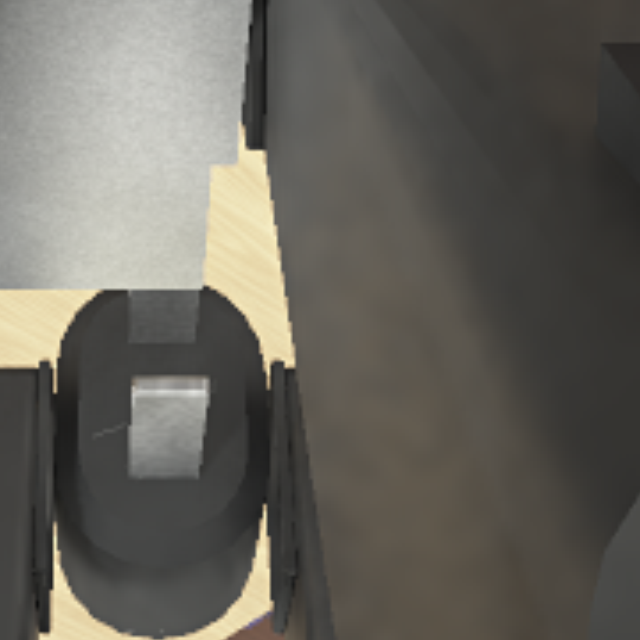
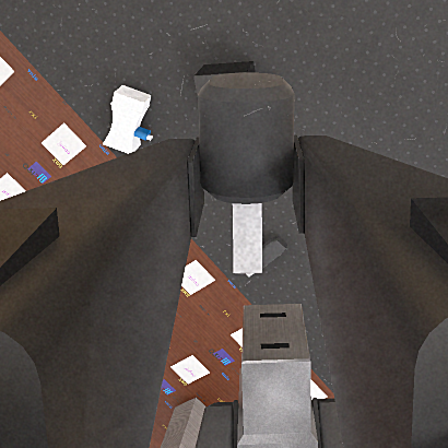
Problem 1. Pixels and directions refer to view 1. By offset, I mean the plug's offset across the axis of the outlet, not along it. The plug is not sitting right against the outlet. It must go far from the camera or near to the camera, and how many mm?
Far from the camera, by 3 mm.
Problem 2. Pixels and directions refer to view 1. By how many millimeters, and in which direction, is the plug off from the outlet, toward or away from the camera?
3 mm toward the camera
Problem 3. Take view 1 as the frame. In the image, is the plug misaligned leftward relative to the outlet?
No
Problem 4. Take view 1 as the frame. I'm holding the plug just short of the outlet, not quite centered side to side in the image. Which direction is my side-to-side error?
Rightward.
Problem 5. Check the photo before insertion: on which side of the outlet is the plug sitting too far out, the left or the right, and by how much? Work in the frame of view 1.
The right, 6 mm
